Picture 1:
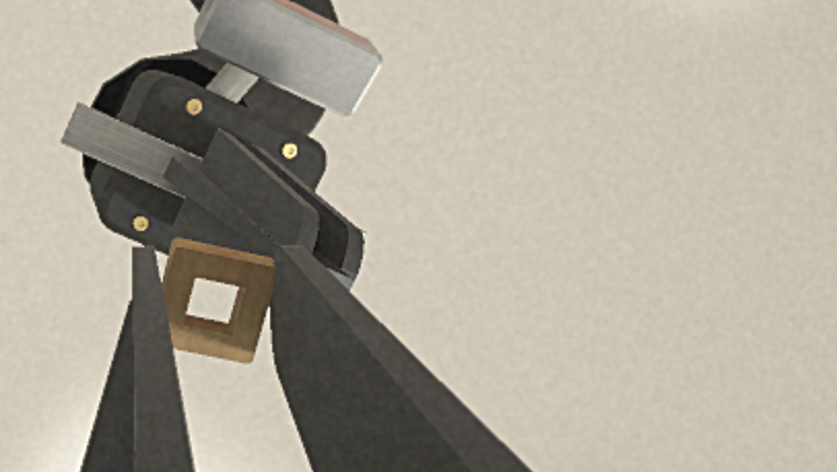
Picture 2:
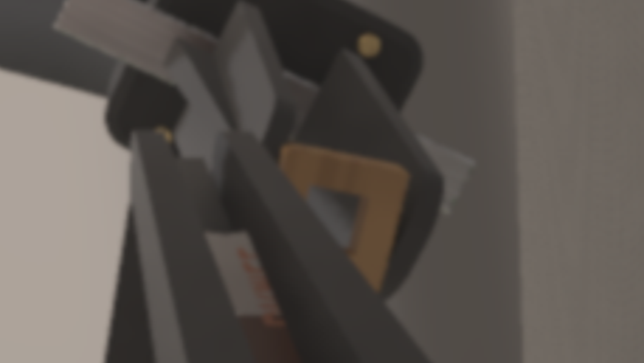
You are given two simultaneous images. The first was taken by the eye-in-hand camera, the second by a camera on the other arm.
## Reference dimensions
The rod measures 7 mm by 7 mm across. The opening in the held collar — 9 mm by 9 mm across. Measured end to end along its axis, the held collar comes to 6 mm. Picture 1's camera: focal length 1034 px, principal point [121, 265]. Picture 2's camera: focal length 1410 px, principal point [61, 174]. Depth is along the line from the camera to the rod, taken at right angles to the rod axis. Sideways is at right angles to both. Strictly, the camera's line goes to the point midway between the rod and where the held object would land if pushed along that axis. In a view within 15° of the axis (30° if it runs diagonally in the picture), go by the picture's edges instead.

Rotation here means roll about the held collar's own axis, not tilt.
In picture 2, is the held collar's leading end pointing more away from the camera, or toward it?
toward
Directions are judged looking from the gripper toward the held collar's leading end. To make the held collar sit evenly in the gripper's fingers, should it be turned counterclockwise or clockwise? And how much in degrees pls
13 deg counterclockwise
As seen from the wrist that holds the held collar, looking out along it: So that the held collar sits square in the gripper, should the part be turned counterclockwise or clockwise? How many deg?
13 deg counterclockwise
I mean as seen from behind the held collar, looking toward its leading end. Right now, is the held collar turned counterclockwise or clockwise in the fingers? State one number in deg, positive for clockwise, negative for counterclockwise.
13
